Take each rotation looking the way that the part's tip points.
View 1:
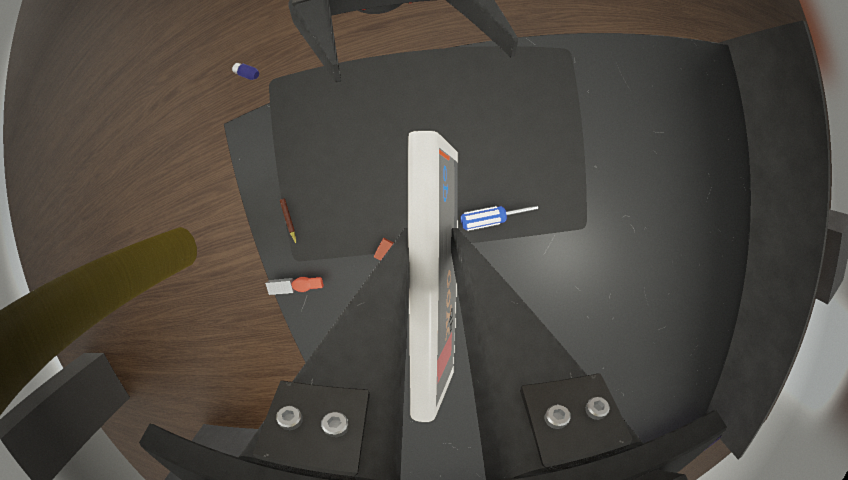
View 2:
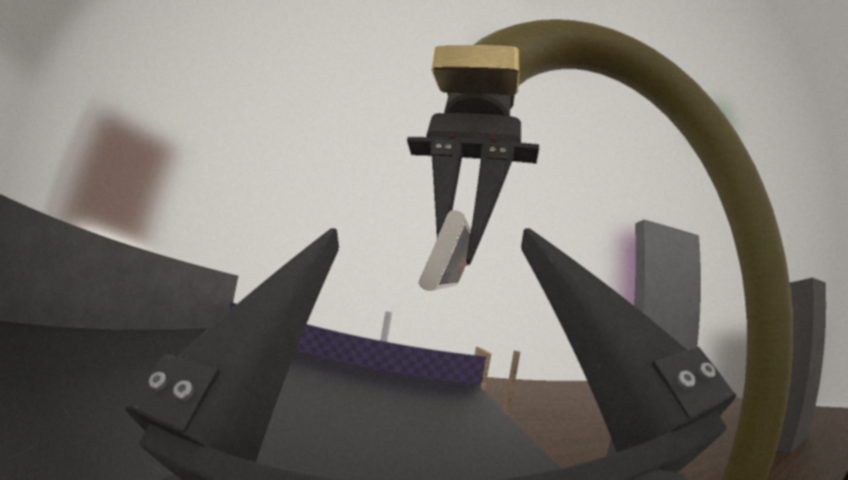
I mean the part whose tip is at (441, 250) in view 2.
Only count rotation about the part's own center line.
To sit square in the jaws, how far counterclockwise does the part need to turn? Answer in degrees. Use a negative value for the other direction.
-17

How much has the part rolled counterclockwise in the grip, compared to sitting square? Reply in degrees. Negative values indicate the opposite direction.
17

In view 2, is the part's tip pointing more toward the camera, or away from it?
Toward
